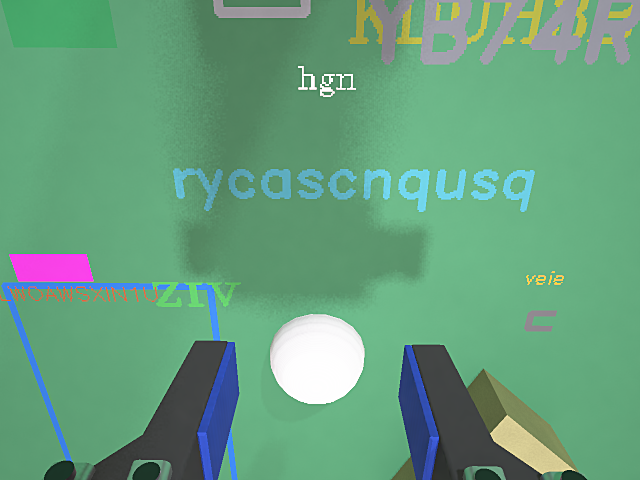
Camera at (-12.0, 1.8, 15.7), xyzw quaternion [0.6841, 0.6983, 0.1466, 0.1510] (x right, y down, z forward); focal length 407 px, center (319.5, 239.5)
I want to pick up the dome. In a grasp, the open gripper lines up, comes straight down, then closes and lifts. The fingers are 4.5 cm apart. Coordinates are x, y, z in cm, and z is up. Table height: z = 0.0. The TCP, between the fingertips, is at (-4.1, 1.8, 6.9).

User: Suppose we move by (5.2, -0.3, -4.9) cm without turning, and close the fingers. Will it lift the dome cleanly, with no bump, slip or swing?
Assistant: No

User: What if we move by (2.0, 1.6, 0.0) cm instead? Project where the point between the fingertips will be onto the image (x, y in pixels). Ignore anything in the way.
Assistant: (372, 423)

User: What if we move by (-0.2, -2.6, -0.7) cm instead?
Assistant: (229, 346)
